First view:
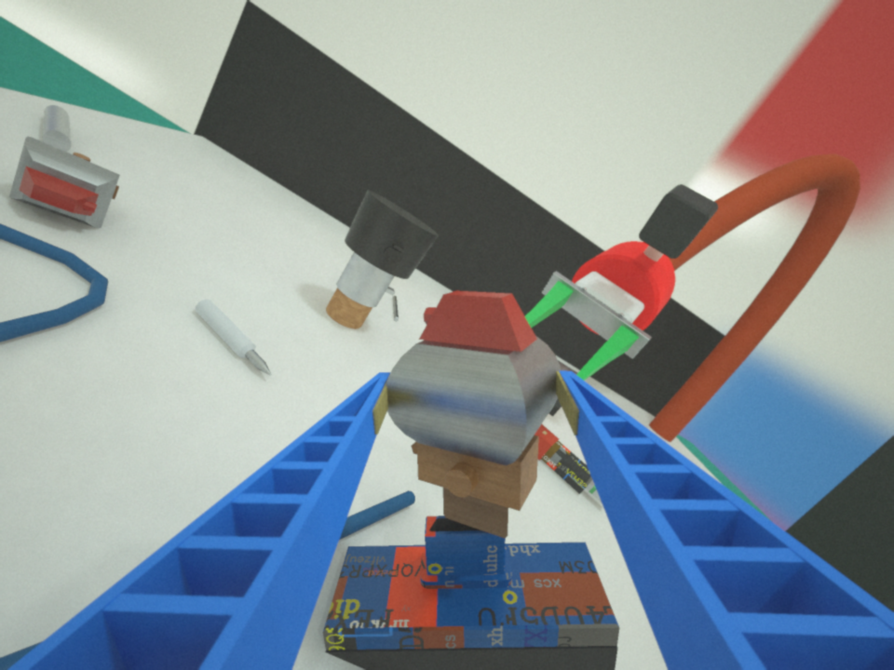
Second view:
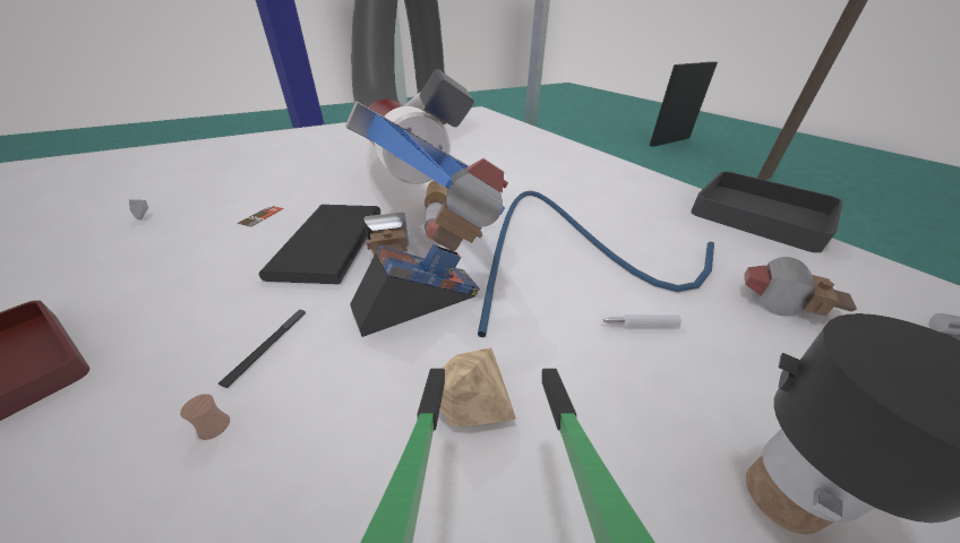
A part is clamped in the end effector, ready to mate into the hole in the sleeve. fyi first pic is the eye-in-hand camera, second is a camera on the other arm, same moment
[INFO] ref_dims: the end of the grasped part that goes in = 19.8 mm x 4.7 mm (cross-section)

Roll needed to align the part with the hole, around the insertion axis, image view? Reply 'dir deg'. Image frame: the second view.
ccw 28
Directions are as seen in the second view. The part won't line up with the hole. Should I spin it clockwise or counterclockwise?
Spin it 28° counterclockwise.
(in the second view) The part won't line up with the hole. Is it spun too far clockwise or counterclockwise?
It's spun 28° too far clockwise.
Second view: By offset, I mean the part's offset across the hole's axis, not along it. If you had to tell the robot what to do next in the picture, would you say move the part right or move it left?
I'd say move it right.
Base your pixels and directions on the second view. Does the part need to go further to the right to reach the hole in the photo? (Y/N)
Y
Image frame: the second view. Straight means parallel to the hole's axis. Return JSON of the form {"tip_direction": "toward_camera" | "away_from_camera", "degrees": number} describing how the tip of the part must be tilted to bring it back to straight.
{"tip_direction": "toward_camera", "degrees": 4}
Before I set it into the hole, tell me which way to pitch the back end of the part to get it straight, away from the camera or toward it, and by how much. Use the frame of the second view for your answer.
Away from the camera by 4°
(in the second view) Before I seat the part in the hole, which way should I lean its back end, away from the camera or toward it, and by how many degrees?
Away from the camera, by 4 degrees.
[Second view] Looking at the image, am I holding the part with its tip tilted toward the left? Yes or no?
Yes
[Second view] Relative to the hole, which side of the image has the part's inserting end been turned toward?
Left
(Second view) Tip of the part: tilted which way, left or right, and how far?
2° to the left
